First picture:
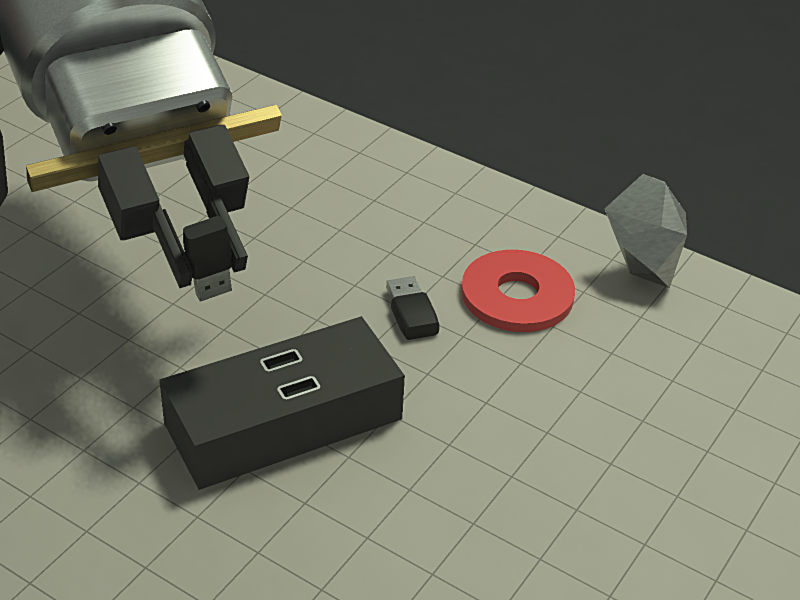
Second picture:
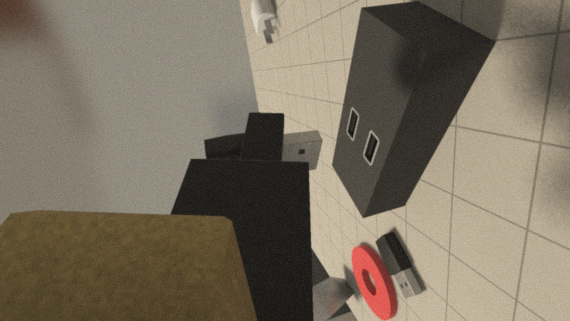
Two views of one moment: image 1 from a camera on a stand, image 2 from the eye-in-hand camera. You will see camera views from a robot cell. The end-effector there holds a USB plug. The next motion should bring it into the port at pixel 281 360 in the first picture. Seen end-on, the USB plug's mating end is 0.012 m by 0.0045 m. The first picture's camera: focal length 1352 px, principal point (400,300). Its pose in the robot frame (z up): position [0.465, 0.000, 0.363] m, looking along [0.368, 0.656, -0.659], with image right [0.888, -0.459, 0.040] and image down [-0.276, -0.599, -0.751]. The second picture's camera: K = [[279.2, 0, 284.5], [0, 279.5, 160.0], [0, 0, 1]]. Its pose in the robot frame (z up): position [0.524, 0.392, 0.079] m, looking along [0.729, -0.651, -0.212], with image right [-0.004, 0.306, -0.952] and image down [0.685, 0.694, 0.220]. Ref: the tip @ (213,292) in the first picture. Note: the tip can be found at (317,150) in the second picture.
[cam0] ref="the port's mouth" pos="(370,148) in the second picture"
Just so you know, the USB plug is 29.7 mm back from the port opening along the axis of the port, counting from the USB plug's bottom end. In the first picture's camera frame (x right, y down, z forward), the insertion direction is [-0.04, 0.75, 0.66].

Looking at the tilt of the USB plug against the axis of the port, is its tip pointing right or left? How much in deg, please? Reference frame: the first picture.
Right, 3°
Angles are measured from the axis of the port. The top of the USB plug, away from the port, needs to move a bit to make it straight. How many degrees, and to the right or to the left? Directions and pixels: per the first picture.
3° to the right
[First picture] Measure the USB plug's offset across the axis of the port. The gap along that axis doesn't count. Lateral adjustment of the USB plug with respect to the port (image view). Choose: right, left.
Right
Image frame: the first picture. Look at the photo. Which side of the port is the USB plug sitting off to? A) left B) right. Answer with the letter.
A
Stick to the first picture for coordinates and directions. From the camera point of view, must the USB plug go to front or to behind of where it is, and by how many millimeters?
To front, 5 mm
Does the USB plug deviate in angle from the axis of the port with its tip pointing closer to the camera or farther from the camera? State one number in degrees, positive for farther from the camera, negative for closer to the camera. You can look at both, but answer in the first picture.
4
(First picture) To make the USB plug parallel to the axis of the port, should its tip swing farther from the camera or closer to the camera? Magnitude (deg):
Closer, 4°
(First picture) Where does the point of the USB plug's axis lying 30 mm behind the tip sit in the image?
(205,229)
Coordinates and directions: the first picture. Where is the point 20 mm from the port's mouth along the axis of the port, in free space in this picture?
(280,319)
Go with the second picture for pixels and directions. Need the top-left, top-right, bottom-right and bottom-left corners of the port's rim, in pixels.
(371,132), (378,140), (370,163), (364,155)
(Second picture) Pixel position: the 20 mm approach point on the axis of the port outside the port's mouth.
(323,159)
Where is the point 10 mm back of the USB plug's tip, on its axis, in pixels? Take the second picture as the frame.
(283,154)
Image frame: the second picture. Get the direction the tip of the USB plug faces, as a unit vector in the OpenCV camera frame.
[0.96, -0.13, 0.23]
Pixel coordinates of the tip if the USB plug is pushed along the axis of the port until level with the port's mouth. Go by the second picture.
(405,130)
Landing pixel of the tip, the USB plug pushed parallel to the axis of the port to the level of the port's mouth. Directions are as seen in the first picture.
(218,354)
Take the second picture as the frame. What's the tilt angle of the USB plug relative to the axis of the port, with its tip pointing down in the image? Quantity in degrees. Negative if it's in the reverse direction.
5
